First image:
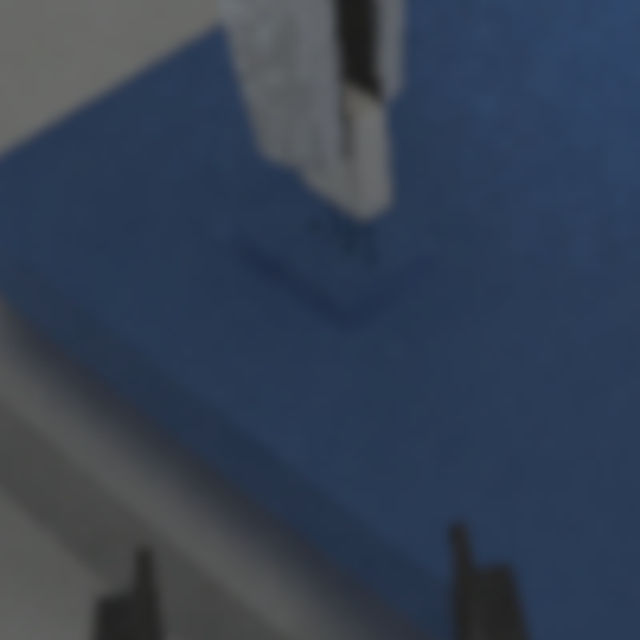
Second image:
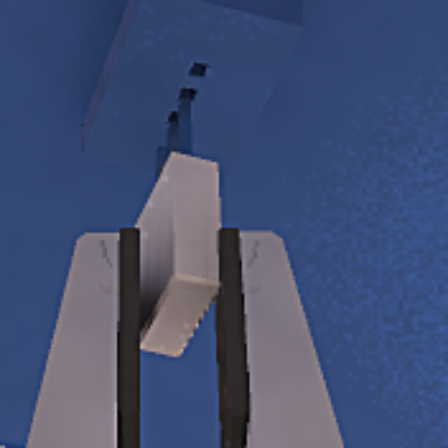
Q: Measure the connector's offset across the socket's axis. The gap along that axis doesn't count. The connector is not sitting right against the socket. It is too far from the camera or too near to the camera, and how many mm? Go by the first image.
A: Too near to the camera, by 3 mm.
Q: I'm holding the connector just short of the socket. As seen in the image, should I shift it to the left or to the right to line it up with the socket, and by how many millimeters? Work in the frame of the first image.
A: To the left, 2 mm
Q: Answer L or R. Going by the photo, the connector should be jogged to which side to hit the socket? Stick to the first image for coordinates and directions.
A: L
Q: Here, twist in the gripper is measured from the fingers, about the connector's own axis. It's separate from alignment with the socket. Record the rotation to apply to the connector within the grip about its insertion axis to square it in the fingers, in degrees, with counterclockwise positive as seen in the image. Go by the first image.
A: +19°
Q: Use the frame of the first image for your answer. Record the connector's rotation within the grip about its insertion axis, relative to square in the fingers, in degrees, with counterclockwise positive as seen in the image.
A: -19°
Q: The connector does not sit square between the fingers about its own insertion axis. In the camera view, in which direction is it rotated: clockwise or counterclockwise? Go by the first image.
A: Clockwise
